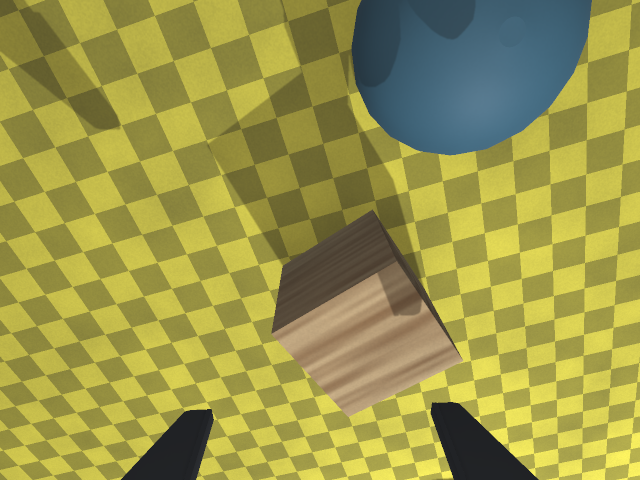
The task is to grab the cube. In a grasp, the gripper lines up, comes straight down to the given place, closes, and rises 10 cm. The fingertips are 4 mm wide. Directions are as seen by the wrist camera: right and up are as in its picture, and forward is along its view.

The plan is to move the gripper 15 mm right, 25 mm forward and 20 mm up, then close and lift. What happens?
It's held firmly, and lifts cleanly.

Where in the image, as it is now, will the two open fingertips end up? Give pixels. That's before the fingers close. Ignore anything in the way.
(275, 324) and (449, 319)

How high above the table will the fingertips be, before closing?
34 mm

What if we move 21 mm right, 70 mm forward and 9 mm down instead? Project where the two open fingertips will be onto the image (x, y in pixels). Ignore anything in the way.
(300, 360) and (429, 356)

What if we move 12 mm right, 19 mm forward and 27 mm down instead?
(265, 465) and (448, 459)
